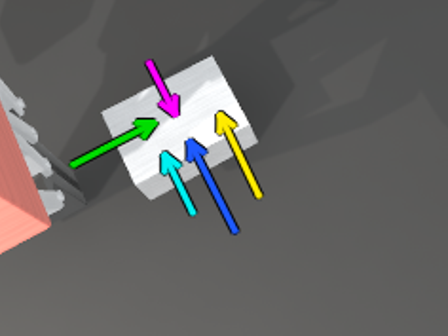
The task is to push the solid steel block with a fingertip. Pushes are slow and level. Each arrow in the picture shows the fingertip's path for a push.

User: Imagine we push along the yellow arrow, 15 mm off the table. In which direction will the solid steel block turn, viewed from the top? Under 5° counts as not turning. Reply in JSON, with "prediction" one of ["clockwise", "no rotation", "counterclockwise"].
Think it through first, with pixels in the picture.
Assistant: The push goes from (258, 195) to (220, 114).
In the picture, it goes mostly up.
The center of mass is at (181, 127).
The push's line passes right of the center of mass.
Pushing up, right of the center of mass, turns it counterclockwise.
Answer: {"prediction": "counterclockwise"}
